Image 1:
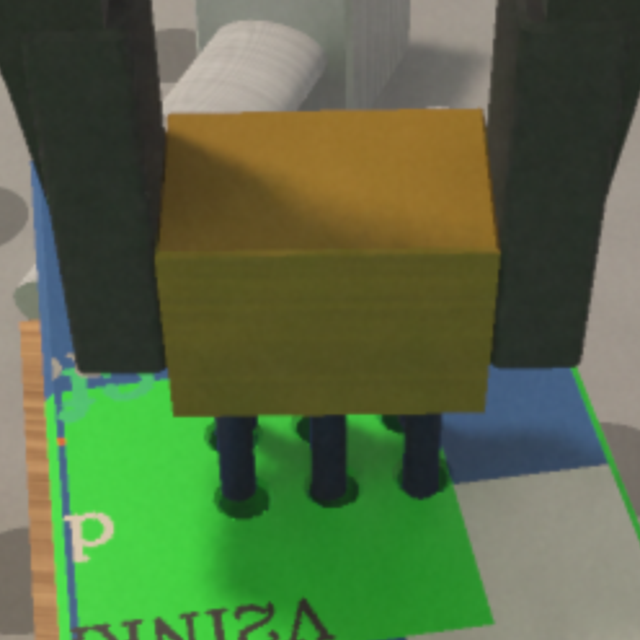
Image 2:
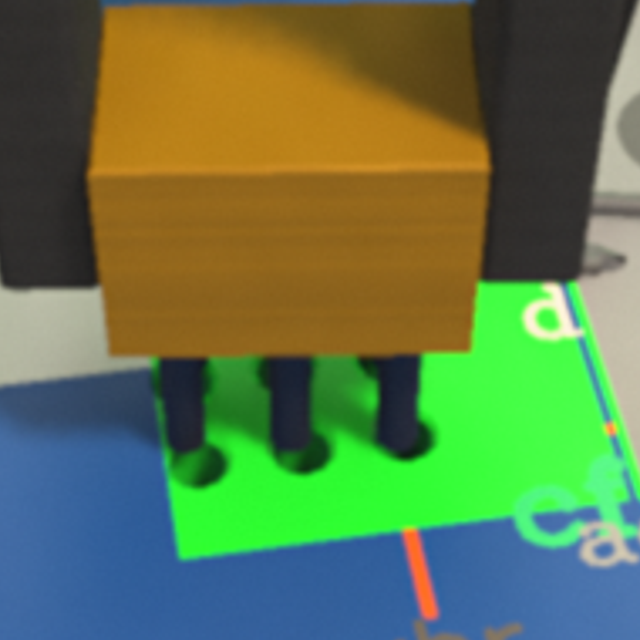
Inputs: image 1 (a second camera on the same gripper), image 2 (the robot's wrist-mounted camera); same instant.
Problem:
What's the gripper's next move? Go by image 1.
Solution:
Tilt the gripped plug's rear end 3° further from the camera, pivoting on its bottom. Turn it 9° anticlockwise, as seen from its rear end. Then push it straight in.
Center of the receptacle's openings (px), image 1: [326, 454]
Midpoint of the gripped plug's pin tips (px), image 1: [328, 453]
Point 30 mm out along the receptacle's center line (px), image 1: [320, 176]
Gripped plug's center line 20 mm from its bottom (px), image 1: [327, 286]
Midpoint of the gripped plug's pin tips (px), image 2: [290, 397]
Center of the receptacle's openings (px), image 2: [293, 406]
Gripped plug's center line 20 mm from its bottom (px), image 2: [288, 206]
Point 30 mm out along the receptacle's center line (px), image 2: [294, 122]
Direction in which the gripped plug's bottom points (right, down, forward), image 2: [0.02, 0.65, 0.76]
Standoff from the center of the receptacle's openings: 0.5 mm
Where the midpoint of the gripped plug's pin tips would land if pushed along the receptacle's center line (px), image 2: [290, 402]
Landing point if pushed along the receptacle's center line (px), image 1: [328, 457]
